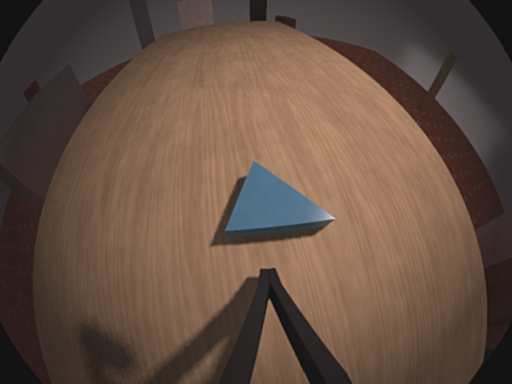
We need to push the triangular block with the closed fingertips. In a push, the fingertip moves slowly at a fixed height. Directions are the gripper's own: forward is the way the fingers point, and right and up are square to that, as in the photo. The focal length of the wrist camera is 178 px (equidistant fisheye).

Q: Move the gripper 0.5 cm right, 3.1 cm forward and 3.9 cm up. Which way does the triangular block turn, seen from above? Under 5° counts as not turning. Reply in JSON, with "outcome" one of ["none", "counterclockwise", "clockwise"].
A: {"outcome": "none"}

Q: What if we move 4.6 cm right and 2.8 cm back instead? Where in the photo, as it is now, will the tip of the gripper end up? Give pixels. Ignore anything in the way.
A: (339, 294)

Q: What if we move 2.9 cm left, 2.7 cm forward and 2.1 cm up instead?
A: (230, 237)

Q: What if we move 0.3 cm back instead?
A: (267, 279)

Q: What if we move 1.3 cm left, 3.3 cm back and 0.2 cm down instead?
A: (249, 311)
